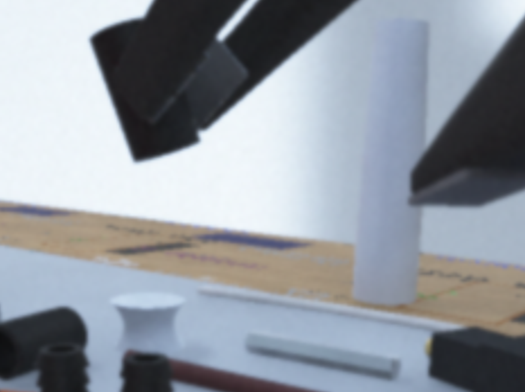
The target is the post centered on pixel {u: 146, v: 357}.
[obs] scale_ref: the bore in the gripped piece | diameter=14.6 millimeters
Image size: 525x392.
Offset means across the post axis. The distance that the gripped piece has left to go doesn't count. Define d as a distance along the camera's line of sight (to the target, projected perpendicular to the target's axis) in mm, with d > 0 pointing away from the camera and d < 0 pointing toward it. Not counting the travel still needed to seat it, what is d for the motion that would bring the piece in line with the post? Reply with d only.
-12.6
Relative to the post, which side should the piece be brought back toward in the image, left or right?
Left
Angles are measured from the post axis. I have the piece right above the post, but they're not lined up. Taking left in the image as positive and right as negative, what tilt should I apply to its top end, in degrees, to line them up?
-19°
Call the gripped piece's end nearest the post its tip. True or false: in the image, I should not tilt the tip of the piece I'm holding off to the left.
False
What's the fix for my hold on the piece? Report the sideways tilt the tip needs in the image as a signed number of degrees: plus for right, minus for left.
-19°
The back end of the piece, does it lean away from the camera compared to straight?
Yes
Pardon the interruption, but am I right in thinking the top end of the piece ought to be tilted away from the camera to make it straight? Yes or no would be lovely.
No
